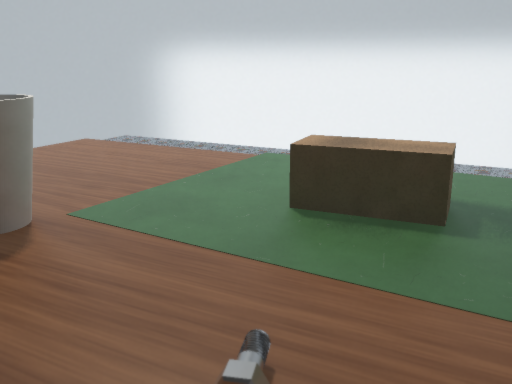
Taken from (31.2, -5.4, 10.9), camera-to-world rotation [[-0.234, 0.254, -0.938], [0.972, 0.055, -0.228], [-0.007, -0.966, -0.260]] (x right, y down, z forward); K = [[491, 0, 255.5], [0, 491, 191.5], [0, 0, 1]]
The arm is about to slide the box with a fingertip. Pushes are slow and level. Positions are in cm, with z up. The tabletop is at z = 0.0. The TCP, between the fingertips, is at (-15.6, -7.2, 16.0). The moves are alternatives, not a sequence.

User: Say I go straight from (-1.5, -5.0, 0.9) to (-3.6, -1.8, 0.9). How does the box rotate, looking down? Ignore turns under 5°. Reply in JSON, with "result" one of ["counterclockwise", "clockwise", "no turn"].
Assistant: {"result": "counterclockwise"}

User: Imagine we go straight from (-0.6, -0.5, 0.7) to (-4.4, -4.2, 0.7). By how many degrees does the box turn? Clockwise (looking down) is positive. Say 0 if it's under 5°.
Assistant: -23

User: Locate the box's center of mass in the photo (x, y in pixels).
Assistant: (371, 175)

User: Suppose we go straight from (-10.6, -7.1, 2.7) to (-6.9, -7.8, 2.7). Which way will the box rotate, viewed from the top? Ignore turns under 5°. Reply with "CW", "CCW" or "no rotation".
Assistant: CCW

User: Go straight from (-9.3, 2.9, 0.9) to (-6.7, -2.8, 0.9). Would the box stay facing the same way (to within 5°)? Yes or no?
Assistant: No

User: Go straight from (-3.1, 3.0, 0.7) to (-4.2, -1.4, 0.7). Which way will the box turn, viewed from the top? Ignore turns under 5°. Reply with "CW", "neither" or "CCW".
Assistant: neither

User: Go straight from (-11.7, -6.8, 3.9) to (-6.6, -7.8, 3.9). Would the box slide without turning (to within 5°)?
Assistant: No

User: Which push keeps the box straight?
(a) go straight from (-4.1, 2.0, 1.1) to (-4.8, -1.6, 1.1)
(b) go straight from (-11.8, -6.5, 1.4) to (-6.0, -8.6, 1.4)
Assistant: (a)

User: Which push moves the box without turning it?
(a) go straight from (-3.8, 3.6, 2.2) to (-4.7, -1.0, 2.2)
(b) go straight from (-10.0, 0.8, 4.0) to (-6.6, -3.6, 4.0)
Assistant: (a)

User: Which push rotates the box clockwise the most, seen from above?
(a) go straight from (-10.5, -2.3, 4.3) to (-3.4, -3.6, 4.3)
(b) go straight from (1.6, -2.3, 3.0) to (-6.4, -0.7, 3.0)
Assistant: (a)
